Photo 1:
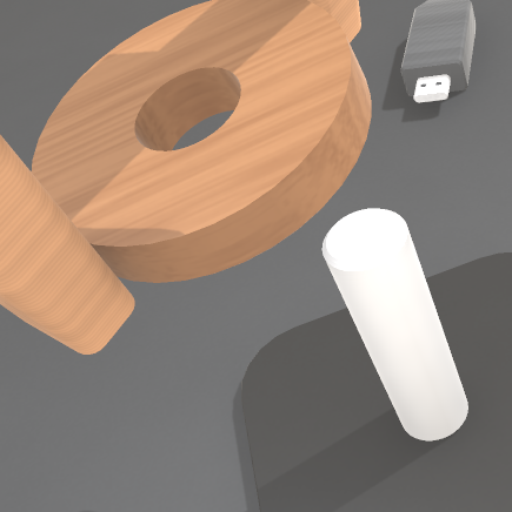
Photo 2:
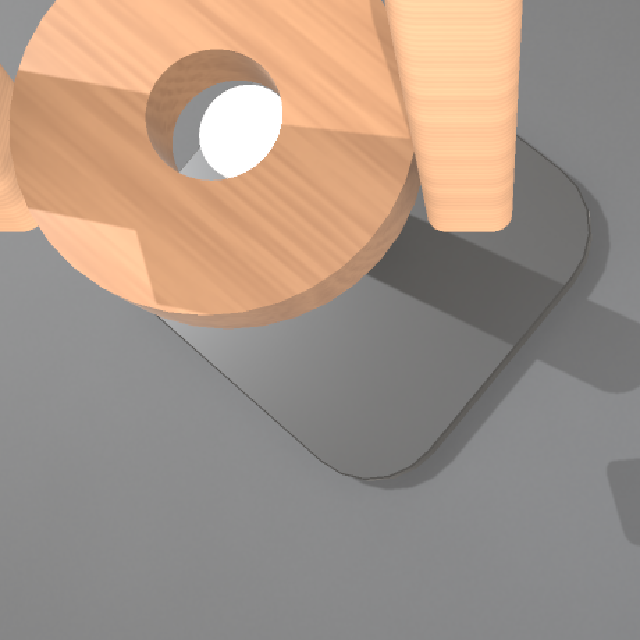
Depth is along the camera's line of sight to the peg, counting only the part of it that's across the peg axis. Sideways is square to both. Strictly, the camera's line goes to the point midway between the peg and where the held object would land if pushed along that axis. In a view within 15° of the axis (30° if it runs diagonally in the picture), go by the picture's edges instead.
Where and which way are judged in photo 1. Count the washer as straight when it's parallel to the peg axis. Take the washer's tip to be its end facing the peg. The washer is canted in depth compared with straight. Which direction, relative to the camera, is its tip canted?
Away from the camera
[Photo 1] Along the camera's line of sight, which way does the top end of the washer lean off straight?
Toward the camera
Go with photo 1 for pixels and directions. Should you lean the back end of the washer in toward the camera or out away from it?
away
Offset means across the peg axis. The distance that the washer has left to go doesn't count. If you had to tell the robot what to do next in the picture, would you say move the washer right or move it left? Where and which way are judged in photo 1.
I'd say move it right.
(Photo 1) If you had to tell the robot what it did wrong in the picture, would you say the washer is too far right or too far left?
I'd say it's too far left.
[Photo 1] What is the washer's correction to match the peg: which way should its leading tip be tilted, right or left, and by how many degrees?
Left, 6 degrees
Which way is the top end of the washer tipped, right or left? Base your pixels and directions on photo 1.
It's tipped left.
